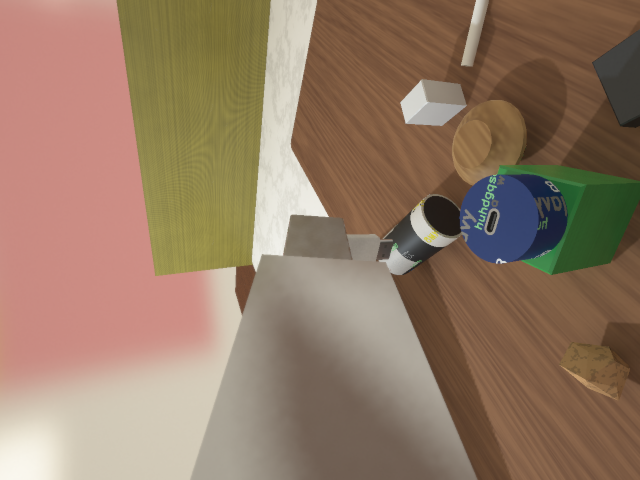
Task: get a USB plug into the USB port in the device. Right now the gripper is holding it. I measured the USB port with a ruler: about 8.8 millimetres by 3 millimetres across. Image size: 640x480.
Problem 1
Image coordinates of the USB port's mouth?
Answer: (491, 221)

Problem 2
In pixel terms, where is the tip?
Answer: (389, 249)

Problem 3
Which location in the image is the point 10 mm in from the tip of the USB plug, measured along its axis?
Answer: (367, 250)

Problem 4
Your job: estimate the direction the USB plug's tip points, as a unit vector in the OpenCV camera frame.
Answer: [0.91, -0.03, 0.42]

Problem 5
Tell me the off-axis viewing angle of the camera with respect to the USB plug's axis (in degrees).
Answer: 53

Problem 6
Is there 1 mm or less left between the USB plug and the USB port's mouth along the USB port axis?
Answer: no

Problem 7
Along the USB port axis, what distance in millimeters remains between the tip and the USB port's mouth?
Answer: 41.9 mm

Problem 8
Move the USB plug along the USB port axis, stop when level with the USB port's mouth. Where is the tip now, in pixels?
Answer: (470, 239)

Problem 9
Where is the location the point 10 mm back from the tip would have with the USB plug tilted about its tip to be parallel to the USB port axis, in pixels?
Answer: (367, 251)

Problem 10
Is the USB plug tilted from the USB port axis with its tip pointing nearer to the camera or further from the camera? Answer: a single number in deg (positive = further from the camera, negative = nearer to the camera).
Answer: 2

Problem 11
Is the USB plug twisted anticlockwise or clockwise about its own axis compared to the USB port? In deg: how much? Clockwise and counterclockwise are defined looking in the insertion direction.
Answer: 1° clockwise

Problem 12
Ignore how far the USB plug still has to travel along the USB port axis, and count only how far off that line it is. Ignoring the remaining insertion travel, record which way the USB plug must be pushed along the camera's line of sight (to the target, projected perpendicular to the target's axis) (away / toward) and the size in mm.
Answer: Toward, 11.3 mm

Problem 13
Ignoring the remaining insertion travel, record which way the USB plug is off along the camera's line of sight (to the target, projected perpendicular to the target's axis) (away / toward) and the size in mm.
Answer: Away, 11.3 mm

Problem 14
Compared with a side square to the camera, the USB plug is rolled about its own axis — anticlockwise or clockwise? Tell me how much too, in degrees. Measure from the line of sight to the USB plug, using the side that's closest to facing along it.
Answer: 26° clockwise

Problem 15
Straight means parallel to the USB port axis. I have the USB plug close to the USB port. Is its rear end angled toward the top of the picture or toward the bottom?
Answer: Top
